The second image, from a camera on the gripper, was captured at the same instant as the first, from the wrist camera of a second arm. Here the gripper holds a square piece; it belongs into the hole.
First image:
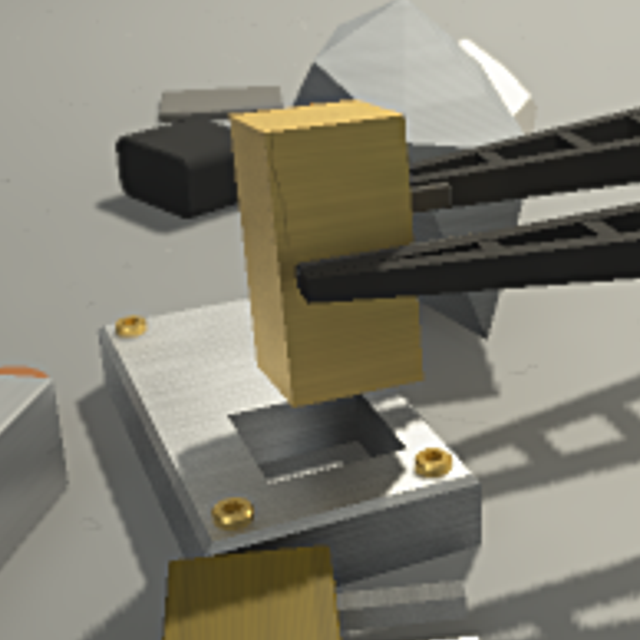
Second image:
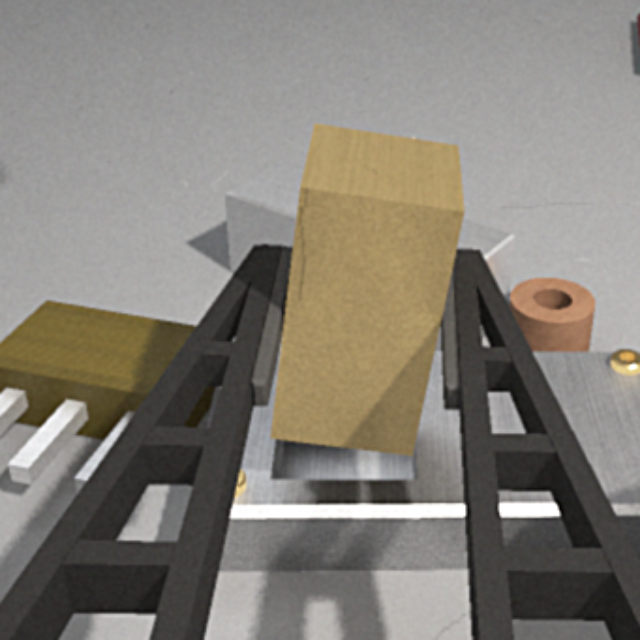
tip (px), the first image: (338, 373)
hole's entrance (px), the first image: (315, 431)
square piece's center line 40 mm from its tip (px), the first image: (315, 124)
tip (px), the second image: (346, 402)
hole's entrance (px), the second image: (346, 431)
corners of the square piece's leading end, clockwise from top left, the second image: (286, 354), (412, 371), (412, 456), (270, 438)
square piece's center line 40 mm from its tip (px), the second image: (383, 174)
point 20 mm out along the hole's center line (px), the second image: (345, 331)
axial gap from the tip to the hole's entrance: 9.6 mm
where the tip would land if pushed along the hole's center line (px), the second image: (346, 449)
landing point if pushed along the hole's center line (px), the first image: (340, 425)

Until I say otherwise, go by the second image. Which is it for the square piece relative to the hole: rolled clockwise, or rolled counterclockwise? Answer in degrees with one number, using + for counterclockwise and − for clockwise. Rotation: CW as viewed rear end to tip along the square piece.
-2

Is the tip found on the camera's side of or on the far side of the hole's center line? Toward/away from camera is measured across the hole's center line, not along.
camera's side
